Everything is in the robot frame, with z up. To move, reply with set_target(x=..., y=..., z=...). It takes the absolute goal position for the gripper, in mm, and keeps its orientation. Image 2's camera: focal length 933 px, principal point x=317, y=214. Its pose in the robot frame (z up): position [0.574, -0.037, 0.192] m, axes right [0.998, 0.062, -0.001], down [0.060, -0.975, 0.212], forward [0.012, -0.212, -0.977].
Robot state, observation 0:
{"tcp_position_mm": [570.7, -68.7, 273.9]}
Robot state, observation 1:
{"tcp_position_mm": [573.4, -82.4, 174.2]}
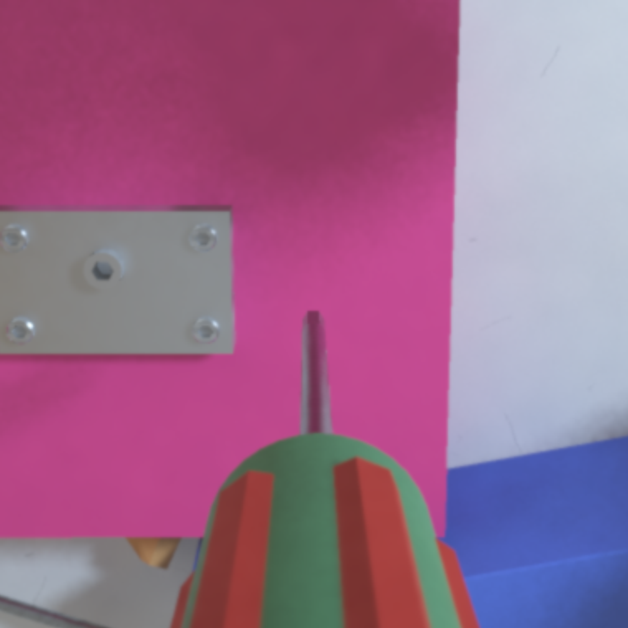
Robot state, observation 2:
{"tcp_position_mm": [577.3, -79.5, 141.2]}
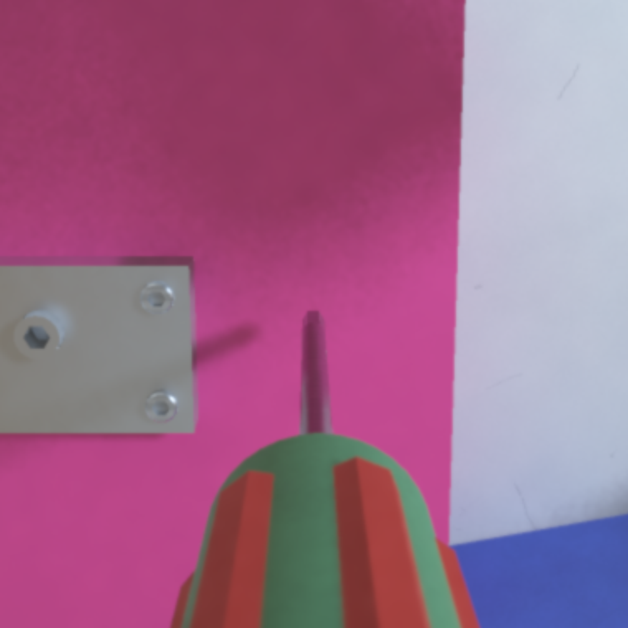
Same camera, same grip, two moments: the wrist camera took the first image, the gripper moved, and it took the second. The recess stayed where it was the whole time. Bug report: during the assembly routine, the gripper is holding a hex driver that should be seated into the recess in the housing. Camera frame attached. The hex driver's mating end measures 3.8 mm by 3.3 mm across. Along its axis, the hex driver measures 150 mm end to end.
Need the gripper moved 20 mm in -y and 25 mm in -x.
set_target(x=552.3, y=-99.5, z=141.2)

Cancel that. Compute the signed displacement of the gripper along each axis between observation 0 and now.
[6.6, -10.8, -132.7]
